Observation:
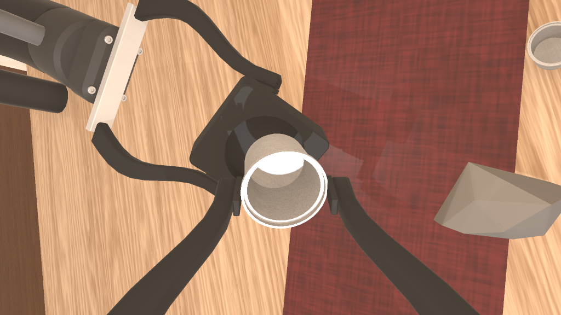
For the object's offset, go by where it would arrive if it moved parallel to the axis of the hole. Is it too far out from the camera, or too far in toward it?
Too far in toward the camera, 3.1 mm.

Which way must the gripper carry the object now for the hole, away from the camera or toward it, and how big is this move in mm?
Away from the camera, 3.1 mm.

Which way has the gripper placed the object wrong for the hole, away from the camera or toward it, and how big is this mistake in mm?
Toward the camera, 3.1 mm.

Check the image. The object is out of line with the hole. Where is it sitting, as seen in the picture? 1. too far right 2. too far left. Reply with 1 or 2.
1

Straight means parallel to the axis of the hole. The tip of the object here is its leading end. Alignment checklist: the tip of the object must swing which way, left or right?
right

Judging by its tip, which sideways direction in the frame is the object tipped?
Left

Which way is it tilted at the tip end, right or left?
left
